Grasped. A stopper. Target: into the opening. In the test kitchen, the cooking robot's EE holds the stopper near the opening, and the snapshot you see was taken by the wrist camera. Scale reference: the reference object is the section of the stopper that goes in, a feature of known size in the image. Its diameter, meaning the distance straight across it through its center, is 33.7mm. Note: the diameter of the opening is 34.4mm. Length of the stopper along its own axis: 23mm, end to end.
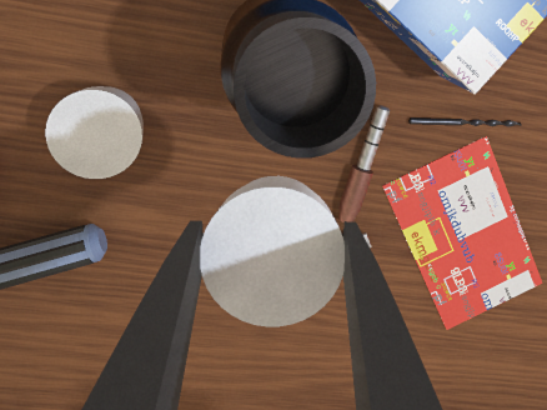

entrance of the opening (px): (306, 89)
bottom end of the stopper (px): (275, 225)
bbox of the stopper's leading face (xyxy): [224, 175, 326, 273]
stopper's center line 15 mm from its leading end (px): (273, 245)
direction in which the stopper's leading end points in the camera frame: [-0.04, -0.13, 0.99]
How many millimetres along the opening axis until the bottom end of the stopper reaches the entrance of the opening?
Unclear from nearly end-on: about 0 to 16 mm. A side view would settle it.
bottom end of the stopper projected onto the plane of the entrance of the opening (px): (274, 218)
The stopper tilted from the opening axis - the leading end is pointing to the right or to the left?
right
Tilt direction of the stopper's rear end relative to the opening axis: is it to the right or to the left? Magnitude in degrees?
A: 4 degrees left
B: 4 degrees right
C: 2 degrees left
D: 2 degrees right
A
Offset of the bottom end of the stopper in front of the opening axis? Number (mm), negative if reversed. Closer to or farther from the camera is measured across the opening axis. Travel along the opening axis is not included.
-34
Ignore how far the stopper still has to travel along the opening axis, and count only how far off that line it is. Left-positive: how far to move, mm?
-20 mm
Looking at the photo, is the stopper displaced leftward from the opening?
Yes
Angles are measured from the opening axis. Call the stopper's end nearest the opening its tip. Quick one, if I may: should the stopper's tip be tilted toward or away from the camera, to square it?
Toward
